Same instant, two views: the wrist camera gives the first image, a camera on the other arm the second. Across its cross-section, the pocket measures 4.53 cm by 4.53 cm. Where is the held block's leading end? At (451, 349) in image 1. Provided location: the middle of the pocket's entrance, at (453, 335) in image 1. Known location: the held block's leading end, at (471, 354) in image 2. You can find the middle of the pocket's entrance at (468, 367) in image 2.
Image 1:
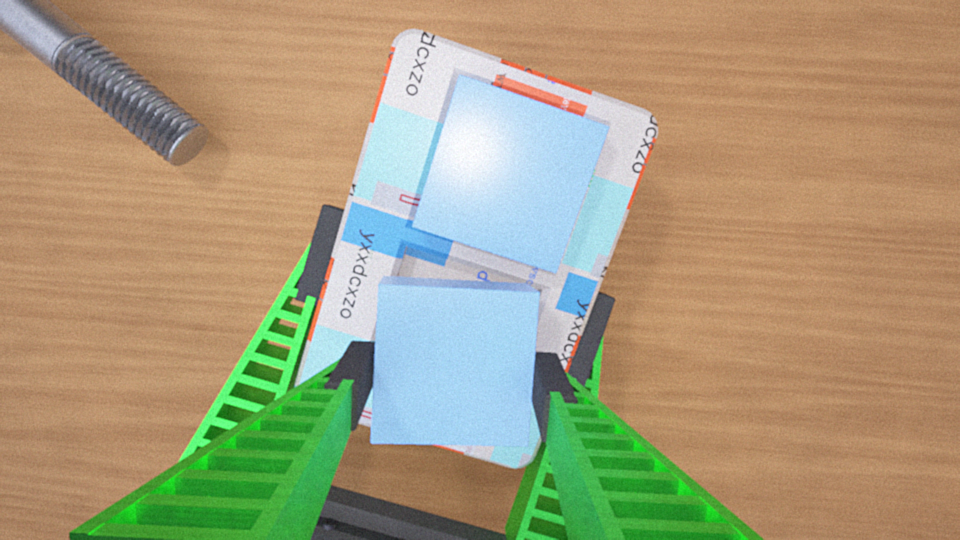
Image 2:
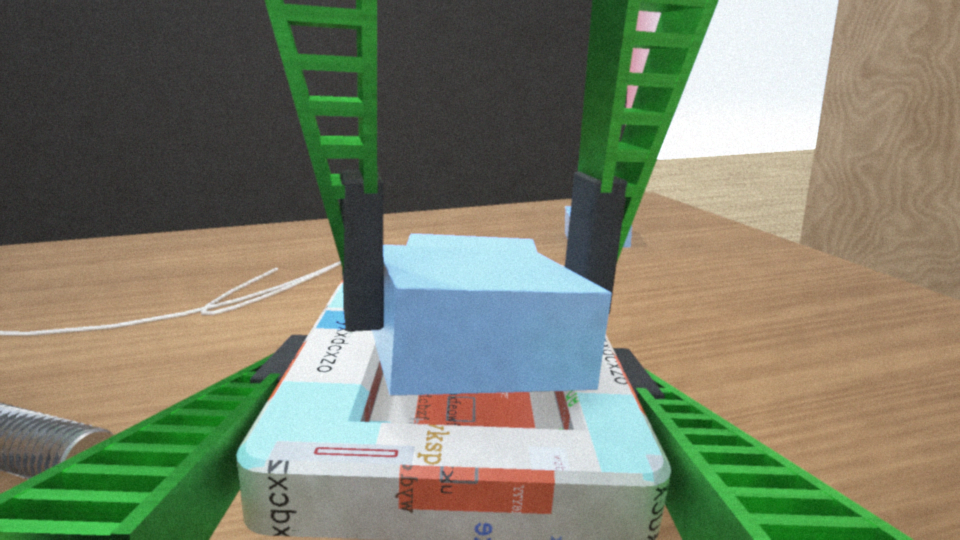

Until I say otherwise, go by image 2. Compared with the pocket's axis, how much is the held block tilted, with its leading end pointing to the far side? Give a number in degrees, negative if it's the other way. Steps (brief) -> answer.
Leading end at (471, 354)
20 mm back along its center line: (479, 272)
If it were straight, that would be at (475, 275)
The difference has a component of 3.8 px to the far side
At about 1.47 px/mm, that's 3.8 / 1.47 = 2.6 mm
Its rear end leans asin(2.6 / 20) = 7° that way, so its leading end points to the near side
So: -7
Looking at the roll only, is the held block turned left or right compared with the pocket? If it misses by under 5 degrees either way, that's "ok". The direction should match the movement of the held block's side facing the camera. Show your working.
Across its leading end, its midline runs from (378, 354) to (557, 353)
Matched to the pocket, that would run from (378, 346) to (563, 361)
So it's rolled about 14° right
So: Right
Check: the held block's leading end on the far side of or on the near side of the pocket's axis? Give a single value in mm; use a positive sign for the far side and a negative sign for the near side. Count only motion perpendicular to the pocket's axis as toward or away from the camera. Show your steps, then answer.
Image 2: leading end at (471, 354), pocket at (468, 367)
Image 1: leading end at (451, 349), pocket at (453, 335)
Let g be the gap along the axis, d the offset away from image 2's camera, and s the offset to the right in image 2
s ≈ 0.6 mm
In image 2 it looks 3.2 mm out along the axis: 0.88 g + 0.48 d = 3.2
In image 1 it looks 4.4 mm out along the axis: 0.31 g - 0.92 d + 0.24 s = 4.4
Solving: g = 5.2 mm, d = -2.9 mm
So: -2.9
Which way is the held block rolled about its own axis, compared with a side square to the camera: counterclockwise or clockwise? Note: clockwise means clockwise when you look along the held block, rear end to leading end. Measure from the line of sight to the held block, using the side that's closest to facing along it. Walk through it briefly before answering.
Across its leading end, its midline runs from (378, 354) to (557, 353)
Square to the camera, that would run from (379, 345) to (564, 362)
So it's rolled about 16° counterclockwise
So: Counterclockwise
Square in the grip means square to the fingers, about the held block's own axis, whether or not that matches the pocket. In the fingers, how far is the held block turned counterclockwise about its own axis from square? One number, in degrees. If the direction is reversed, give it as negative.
0
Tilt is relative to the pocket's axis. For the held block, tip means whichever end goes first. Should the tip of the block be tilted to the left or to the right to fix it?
The tip should be tilted to the right.
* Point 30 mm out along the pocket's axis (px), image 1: (450, 370)
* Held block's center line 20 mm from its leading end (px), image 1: (455, 366)
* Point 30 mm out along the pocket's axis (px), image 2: (474, 250)
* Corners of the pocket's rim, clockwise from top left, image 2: (388, 324), (549, 331), (575, 424), (358, 416)
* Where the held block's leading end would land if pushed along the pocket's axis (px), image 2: (470, 373)
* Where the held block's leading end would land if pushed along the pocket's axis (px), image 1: (451, 344)
